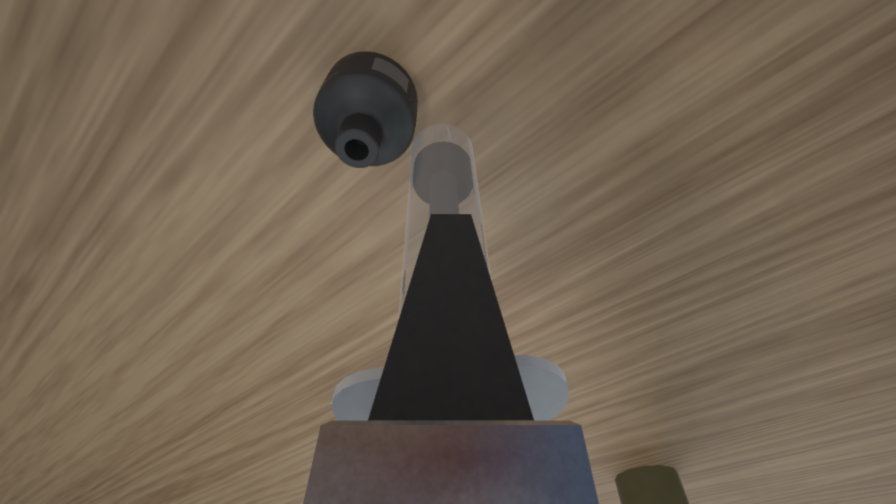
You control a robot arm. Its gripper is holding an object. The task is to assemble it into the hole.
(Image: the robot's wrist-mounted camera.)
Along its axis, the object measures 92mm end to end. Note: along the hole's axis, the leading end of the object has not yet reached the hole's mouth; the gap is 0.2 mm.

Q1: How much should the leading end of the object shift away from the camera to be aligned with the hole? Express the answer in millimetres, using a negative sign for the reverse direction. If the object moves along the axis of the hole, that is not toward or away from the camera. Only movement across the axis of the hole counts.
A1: 11.2

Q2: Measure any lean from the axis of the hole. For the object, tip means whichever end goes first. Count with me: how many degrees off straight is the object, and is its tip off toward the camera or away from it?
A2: 2 degrees, away from the camera.

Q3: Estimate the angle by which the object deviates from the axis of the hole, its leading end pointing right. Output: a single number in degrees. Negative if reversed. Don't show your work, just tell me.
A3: -1
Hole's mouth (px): (356, 150)
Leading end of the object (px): (441, 130)
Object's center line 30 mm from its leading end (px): (443, 195)
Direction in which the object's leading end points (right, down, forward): [-0.03, -0.67, 0.74]
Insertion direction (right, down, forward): [-0.01, -0.69, 0.72]
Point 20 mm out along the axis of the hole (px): (343, 193)
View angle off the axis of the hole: 32°
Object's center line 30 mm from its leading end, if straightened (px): (440, 198)
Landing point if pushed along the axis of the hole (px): (441, 130)
